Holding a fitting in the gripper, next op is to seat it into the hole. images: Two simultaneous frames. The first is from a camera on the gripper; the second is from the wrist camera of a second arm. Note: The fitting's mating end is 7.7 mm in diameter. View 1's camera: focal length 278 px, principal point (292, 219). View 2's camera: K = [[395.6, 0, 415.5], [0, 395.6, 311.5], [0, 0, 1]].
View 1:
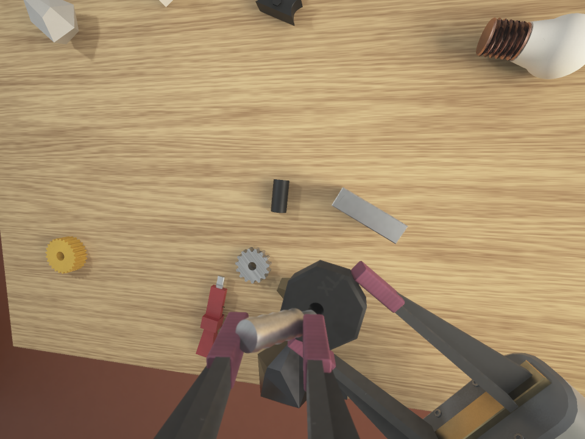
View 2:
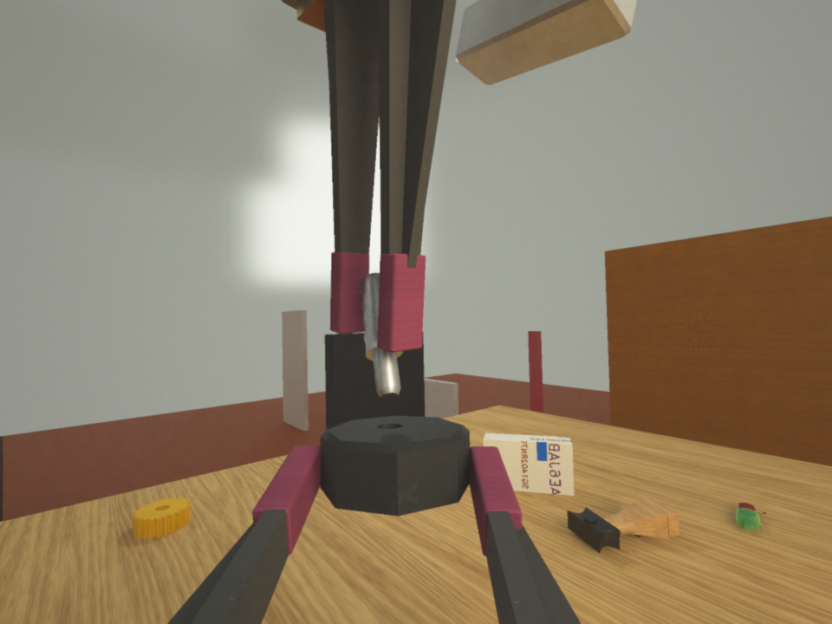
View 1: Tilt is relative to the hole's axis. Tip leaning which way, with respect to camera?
Away from the camera.
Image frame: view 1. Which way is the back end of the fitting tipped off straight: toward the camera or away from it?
The back end is tipped toward the camera.
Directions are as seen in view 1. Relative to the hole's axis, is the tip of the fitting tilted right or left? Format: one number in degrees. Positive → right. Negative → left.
26.8
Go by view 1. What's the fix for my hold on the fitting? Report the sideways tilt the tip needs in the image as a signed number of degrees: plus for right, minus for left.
-26.8°
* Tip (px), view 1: (313, 317)
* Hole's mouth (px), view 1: (316, 310)
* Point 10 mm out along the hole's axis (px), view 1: (312, 318)
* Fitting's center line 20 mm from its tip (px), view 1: (287, 324)
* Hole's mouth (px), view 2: (389, 426)
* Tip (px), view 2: (389, 396)
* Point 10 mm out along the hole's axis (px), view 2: (389, 393)
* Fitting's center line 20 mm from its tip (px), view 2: (382, 339)
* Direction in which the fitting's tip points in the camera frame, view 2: [0.15, 0.85, -0.51]
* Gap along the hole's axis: 9 mm
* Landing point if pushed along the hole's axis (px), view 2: (389, 426)
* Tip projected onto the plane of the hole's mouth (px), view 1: (315, 310)
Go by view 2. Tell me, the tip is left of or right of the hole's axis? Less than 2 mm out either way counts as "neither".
neither
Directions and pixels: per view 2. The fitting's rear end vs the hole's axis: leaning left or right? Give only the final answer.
Left
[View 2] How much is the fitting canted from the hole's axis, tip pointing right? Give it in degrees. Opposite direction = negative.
5.6
